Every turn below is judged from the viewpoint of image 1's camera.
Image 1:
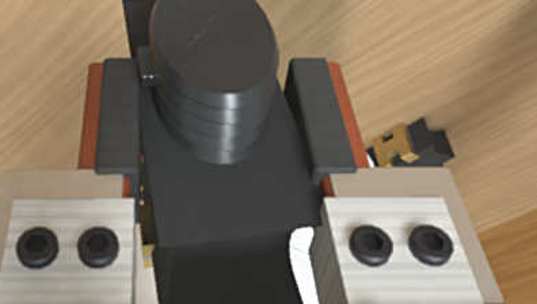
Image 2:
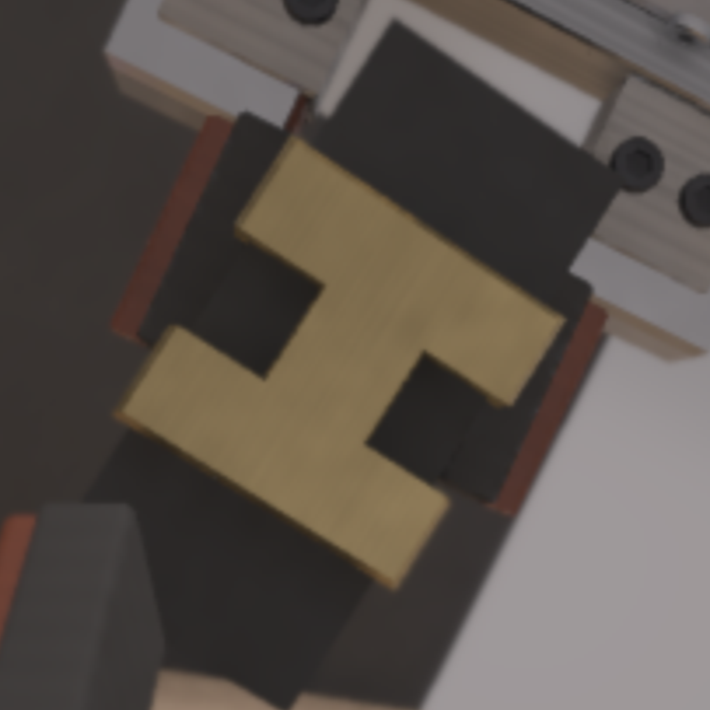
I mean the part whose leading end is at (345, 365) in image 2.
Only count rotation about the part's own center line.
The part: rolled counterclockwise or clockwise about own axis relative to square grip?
counterclockwise

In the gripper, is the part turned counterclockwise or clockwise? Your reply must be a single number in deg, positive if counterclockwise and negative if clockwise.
8

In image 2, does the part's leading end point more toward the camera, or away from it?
toward

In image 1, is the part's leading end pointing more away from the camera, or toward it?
away
